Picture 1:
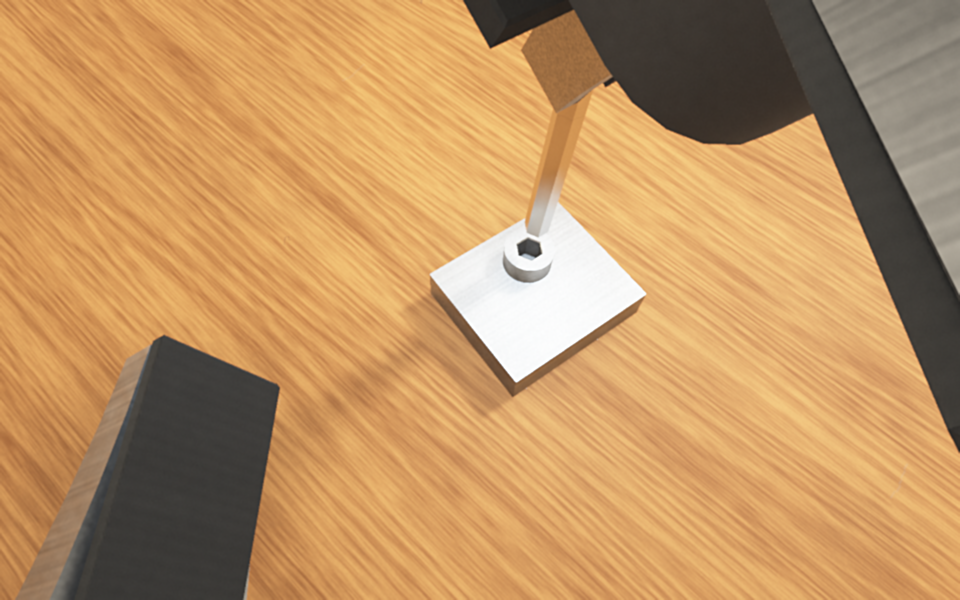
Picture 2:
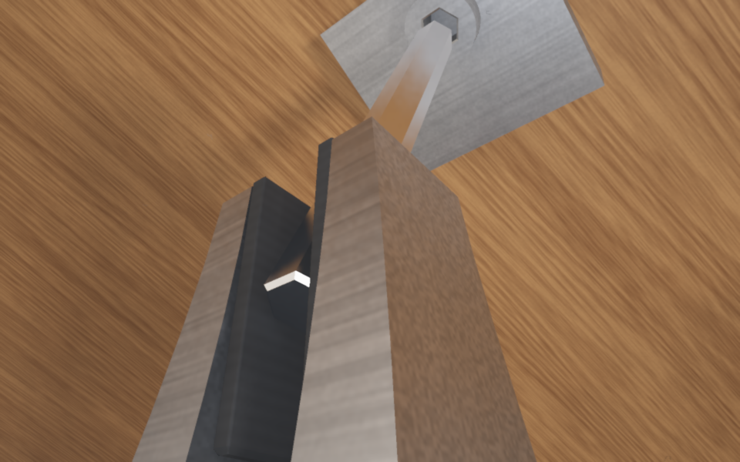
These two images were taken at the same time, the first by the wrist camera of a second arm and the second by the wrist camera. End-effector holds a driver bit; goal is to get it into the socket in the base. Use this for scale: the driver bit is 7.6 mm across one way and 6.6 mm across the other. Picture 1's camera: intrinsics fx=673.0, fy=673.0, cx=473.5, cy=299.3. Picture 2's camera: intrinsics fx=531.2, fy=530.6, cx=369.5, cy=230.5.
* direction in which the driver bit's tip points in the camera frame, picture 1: [-0.07, 0.45, 0.89]
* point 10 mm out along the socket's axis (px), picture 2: (430, 41)
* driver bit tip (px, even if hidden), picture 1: (536, 227)
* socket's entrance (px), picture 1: (529, 248)
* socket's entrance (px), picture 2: (439, 29)
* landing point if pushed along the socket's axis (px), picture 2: (443, 27)
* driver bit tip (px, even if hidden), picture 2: (435, 39)
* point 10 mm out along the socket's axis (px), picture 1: (533, 229)
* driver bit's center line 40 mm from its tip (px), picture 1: (561, 136)
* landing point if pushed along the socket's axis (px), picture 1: (532, 247)

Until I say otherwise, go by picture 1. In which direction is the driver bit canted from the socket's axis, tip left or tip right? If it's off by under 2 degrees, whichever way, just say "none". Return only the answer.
left

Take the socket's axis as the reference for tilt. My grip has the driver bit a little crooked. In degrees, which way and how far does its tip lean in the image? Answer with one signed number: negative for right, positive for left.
3°

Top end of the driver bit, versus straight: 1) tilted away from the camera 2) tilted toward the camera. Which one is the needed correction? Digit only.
1
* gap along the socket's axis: 10.2 mm
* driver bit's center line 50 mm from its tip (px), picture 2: (375, 160)

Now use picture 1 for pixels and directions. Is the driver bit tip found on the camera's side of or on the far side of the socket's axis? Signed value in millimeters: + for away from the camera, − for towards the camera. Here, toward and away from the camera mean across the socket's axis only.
+0.6
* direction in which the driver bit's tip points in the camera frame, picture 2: [0.24, -0.58, 0.78]
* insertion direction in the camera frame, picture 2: [0.28, -0.54, 0.80]
